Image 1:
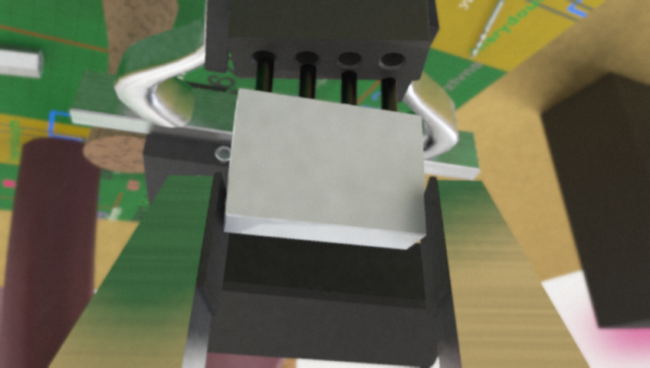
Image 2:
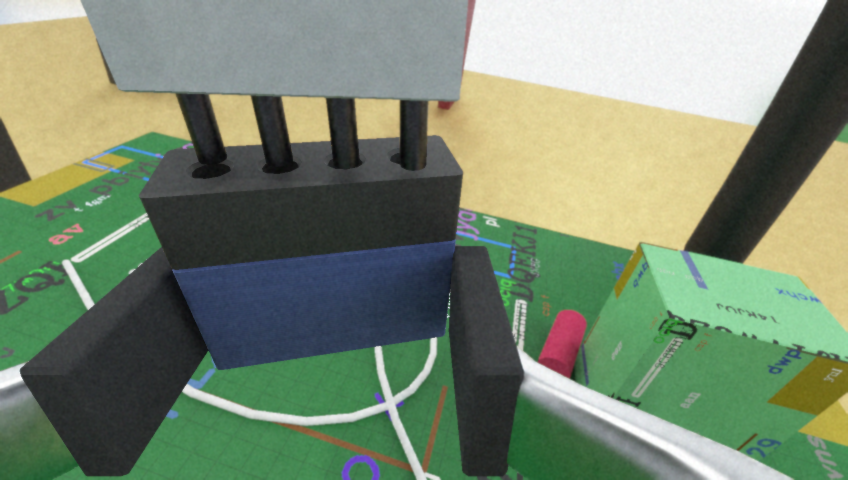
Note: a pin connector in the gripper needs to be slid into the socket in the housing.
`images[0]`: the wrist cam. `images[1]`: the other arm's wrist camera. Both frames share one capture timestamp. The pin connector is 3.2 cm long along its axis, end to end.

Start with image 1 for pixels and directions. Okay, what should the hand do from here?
Roll the pin connector 13° anticlockwise, as seen from its rear end. Move the pin connector 0.0022 m toward the viewer. Then slide it straight in.
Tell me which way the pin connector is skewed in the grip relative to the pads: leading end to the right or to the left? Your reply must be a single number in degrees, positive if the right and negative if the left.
1
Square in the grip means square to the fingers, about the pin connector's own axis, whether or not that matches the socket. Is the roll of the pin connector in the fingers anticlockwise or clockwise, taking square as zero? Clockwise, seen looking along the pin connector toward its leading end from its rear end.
clockwise
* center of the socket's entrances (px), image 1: (328, 60)
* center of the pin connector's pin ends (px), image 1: (328, 72)
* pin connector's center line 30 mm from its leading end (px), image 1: (324, 222)
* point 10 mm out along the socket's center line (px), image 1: (327, 106)
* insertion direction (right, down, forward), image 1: [0.02, -0.92, 0.39]
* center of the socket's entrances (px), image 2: (312, 161)
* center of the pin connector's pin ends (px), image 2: (313, 161)
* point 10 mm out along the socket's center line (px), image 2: (301, 79)
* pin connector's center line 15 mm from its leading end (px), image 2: (291, 21)
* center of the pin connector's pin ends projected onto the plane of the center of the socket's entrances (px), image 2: (314, 169)
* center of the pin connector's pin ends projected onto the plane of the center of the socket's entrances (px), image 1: (329, 67)
